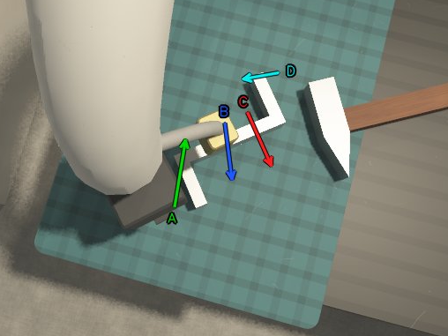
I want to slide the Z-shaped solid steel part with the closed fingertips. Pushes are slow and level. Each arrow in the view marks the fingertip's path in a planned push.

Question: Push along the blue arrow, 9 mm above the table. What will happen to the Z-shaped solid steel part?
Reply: It slides along with almost no turn.
